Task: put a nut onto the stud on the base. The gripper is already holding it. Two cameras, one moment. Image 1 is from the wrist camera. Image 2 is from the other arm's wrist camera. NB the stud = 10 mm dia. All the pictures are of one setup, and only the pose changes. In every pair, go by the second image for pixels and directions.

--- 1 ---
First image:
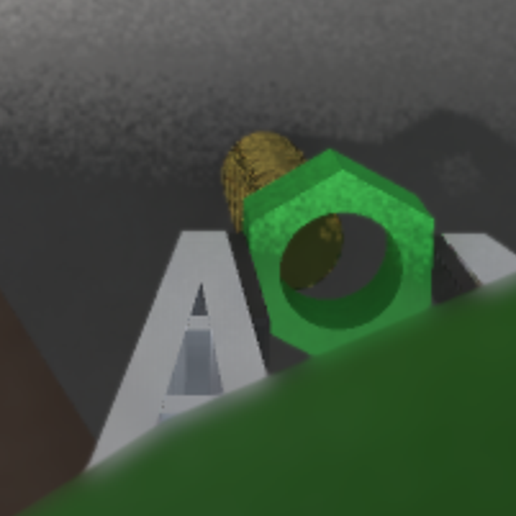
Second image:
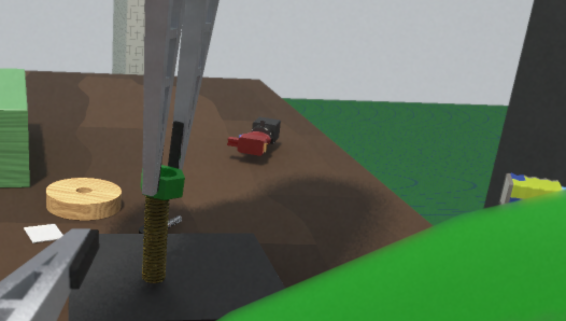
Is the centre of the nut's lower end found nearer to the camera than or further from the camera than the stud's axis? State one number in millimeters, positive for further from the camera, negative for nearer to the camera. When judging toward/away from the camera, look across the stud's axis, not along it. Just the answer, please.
+3.0

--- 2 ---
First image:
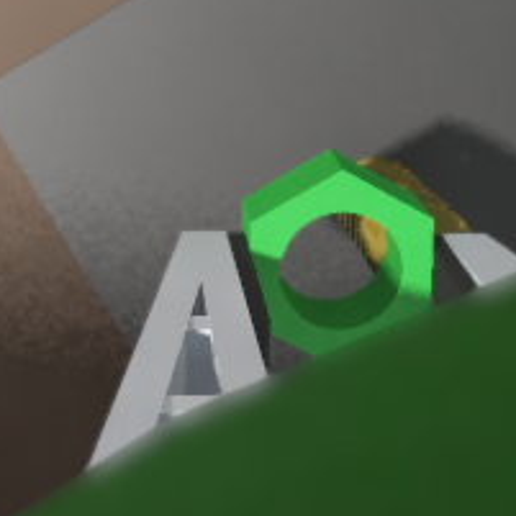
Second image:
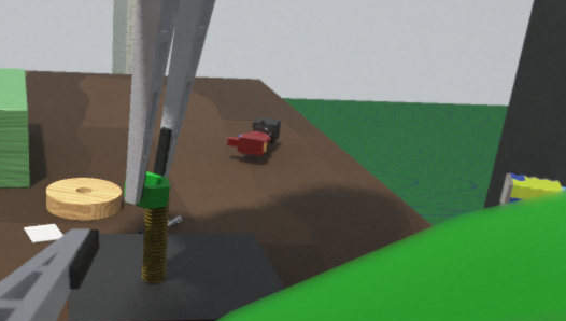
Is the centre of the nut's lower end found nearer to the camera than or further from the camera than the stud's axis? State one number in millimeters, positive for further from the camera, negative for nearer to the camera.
-7.8

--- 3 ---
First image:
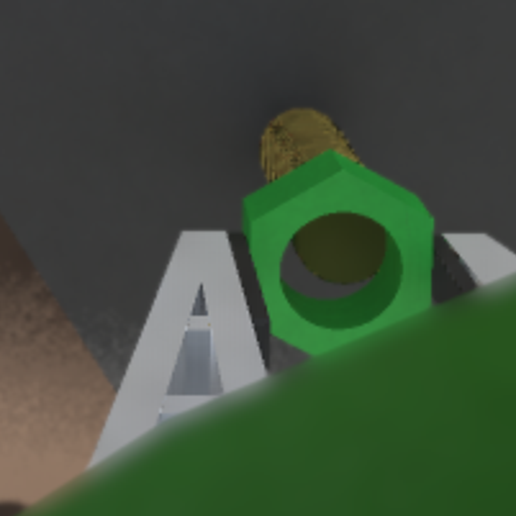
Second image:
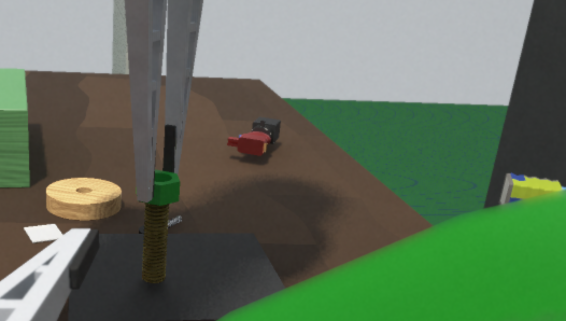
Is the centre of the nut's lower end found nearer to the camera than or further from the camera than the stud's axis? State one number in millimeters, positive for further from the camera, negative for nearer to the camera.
-1.8

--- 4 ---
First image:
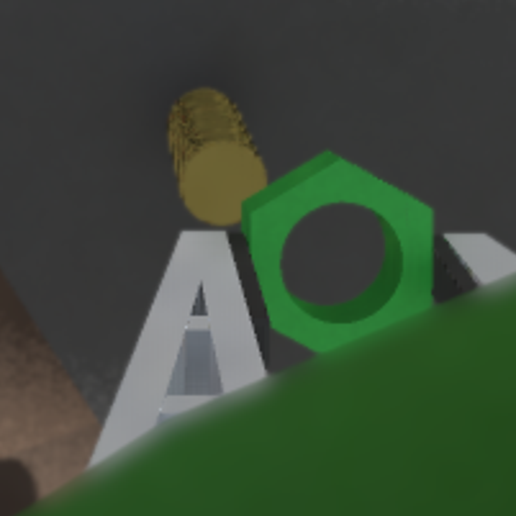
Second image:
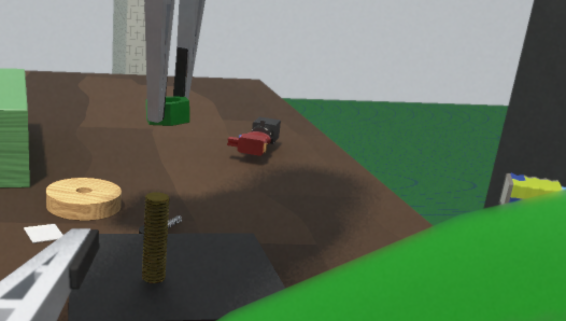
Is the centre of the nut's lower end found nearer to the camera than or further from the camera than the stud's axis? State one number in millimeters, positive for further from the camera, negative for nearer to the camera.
+7.1

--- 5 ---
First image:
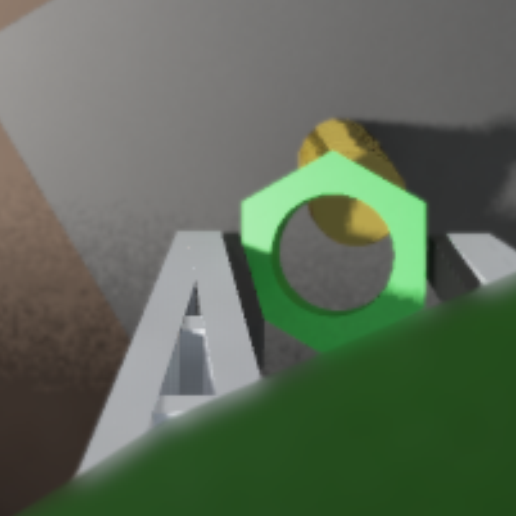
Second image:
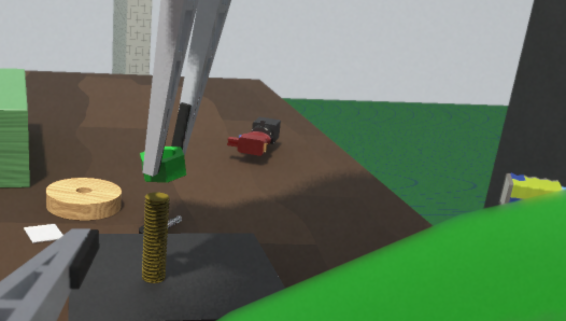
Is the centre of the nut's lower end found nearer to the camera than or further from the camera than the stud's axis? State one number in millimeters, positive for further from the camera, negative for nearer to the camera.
-3.5
